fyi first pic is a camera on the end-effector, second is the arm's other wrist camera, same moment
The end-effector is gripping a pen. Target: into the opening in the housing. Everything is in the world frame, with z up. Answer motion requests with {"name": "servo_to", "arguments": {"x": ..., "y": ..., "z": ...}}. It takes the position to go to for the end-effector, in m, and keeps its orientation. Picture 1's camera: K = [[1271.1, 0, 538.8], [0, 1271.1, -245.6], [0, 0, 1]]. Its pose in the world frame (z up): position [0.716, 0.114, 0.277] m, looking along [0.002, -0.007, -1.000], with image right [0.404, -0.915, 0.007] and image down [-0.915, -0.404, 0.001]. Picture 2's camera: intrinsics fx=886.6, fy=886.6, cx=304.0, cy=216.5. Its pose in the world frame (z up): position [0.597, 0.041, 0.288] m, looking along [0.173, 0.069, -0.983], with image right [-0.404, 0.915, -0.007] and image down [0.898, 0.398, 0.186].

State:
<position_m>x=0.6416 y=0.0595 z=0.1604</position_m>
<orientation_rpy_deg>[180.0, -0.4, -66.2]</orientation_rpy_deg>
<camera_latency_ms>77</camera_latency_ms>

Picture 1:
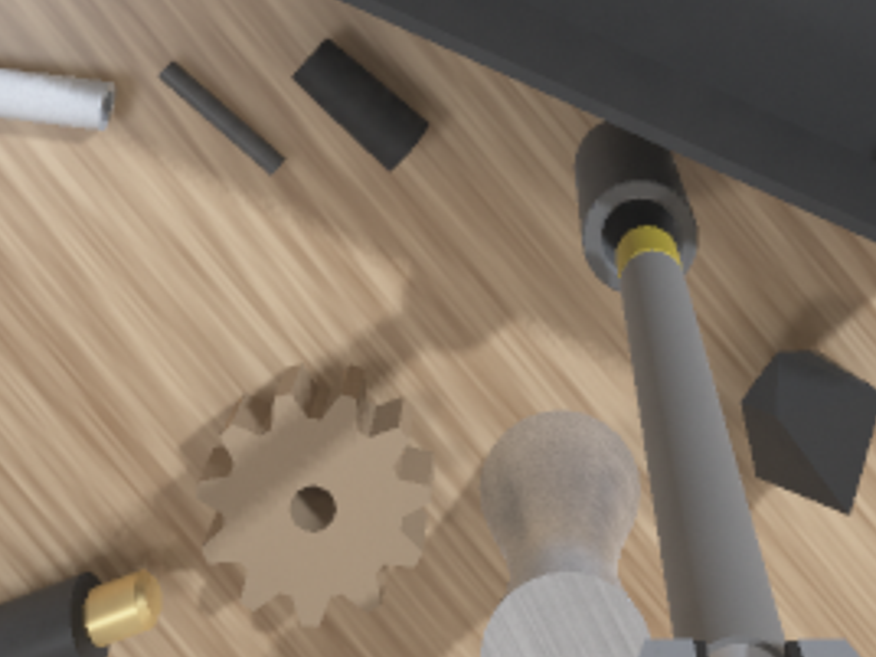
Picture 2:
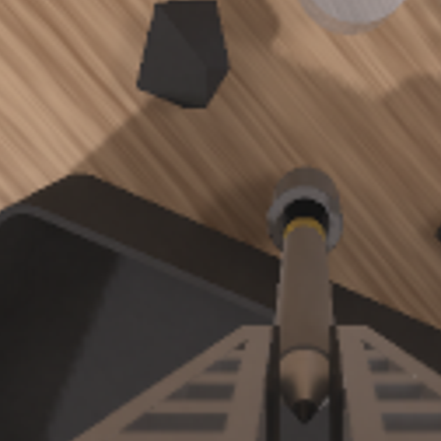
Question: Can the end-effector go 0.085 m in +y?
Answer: {"name": "servo_to", "arguments": {"x": 0.6416, "y": 0.1445, "z": 0.1604}}

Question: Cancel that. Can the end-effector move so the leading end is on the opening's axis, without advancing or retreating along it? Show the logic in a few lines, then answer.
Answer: Now at x=0.6416 y=0.0595 z=0.1604
Move by x=-0.0014 y=-0.0005 z=0.0000
x: 0.6416 - 0.0014 = 0.6402
y: 0.0595 - 0.0005 = 0.0590
z: 0.1604 + 0.0000 = 0.1604
So: {"name": "servo_to", "arguments": {"x": 0.6402, "y": 0.0590, "z": 0.1604}}
